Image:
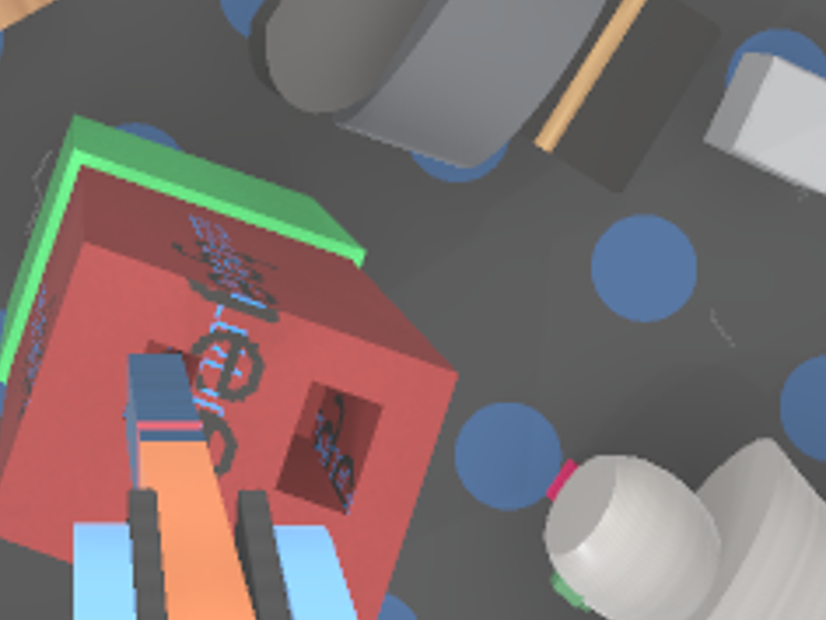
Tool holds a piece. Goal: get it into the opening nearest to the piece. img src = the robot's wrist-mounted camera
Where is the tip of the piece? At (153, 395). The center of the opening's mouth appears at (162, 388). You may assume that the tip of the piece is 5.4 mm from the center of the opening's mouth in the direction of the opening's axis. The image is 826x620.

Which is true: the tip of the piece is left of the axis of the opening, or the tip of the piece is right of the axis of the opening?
left
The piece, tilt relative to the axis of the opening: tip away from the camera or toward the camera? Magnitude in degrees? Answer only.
toward, 0.6 degrees
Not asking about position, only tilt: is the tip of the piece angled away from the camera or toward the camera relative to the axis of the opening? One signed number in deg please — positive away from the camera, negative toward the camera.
-0.6
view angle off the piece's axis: 21.0 degrees
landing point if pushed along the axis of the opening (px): (150, 375)
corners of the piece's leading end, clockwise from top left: (127, 354), (181, 354), (180, 437), (126, 437)
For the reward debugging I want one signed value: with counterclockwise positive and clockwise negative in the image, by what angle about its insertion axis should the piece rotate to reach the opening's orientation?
-18.8°
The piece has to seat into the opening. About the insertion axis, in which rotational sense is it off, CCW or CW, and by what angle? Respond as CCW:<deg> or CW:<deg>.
CCW:18.8
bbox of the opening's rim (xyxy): [123, 340, 201, 436]
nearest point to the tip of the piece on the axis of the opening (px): (166, 409)
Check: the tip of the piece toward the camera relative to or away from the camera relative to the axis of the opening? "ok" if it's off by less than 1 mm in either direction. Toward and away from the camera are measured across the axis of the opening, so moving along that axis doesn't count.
toward
